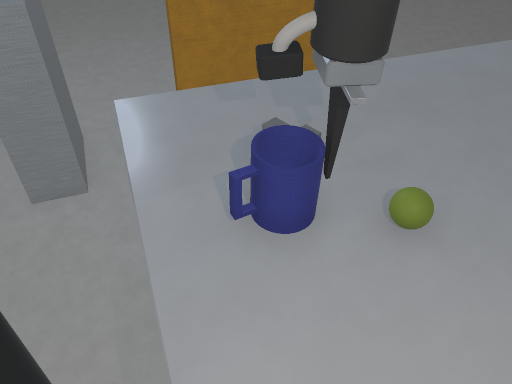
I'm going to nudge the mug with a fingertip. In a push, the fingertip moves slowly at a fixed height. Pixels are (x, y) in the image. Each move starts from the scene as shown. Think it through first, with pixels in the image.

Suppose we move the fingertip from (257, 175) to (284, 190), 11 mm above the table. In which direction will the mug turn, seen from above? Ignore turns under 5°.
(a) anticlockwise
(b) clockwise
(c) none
Center of mass: (280, 185)
Looking along the push, its line passes 24 mm left of the center of mass.
Pushing on the left turns it clockwise.
Answer: b

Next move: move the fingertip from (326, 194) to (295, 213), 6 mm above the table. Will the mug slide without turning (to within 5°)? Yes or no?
Center of mass: (280, 185)
Looking along the push, its line passes 19 mm left of the center of mass.
Pushing on the left turns it clockwise.
Answer: No
